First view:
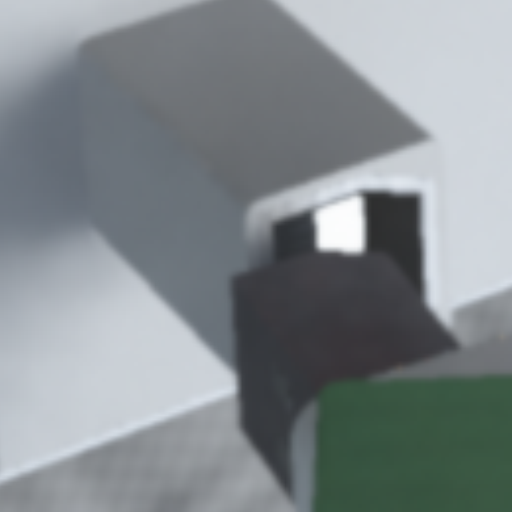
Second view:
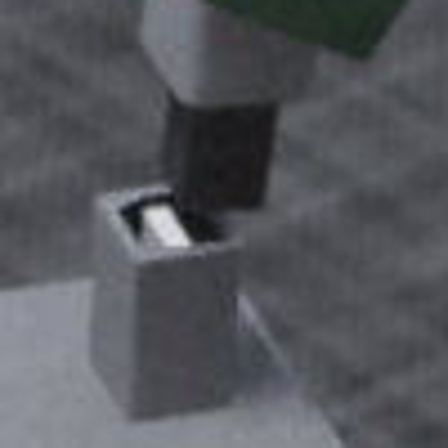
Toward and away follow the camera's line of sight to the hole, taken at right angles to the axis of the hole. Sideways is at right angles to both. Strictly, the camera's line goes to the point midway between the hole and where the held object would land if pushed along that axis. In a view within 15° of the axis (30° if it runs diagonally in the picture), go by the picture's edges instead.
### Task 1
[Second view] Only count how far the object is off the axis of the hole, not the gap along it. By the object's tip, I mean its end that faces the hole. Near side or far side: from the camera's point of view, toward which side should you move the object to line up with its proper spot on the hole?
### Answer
Near side
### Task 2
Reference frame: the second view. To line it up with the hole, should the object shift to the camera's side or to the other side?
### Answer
the camera's side
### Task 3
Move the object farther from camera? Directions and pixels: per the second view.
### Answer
No
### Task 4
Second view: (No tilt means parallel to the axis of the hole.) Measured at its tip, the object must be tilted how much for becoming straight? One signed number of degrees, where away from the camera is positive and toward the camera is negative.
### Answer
+3°
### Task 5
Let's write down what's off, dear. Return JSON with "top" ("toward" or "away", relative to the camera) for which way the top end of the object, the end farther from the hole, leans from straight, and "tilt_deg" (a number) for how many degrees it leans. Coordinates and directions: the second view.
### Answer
{"top": "away", "tilt_deg": 3}
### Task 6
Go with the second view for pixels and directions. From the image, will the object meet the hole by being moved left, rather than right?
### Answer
Yes
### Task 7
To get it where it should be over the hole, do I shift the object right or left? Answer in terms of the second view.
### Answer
left
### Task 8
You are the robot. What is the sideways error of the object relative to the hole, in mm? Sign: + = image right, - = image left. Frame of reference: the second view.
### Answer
+3 mm
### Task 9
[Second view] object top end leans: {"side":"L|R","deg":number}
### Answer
{"side":"R","deg":4}
